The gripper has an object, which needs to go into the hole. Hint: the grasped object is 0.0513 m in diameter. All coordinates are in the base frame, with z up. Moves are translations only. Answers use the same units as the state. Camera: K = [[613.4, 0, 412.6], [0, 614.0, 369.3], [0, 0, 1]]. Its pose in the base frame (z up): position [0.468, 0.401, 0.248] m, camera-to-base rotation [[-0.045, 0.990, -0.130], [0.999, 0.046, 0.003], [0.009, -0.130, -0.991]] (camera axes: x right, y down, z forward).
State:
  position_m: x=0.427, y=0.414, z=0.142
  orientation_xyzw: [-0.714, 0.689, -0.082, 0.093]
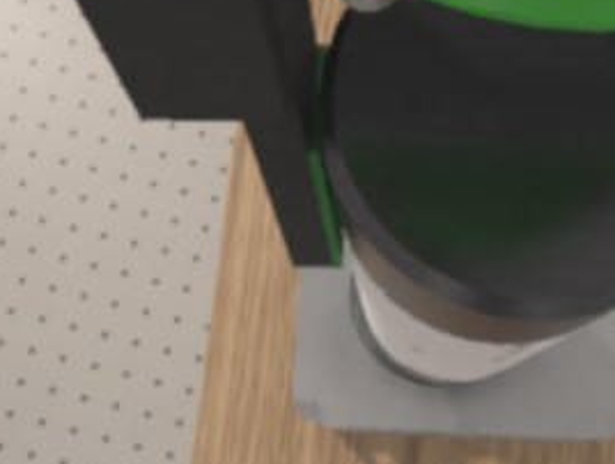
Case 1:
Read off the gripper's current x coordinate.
0.427
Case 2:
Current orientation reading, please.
[-0.714, 0.689, -0.082, 0.093]
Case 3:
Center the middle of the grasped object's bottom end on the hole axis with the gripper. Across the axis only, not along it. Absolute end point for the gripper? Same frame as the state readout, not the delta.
x=0.422, y=0.412, z=0.142
